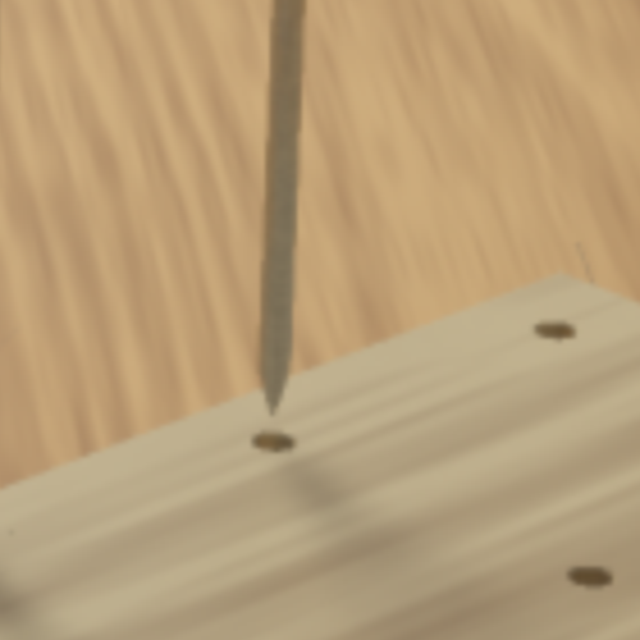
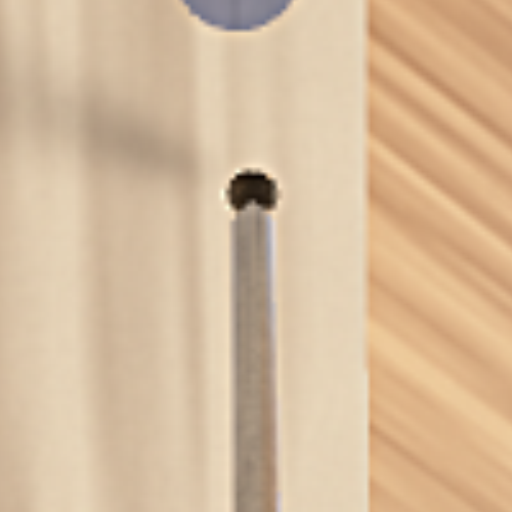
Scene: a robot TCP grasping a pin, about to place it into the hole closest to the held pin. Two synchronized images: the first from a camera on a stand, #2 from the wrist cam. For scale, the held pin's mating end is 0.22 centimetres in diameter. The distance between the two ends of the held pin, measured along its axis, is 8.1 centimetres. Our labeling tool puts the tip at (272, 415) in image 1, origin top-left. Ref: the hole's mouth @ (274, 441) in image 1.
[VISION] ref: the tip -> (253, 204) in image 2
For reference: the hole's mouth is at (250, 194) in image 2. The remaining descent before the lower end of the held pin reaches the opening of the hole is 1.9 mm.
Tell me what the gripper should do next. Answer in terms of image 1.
It's lined up and straight, so guide it straight in.
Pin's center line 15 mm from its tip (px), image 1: (280, 203)
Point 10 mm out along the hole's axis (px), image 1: (279, 301)
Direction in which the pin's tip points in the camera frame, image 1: [-0.05, 0.92, 0.39]
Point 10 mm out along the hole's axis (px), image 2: (251, 257)
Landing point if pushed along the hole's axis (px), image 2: (253, 192)
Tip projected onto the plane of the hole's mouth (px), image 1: (271, 441)
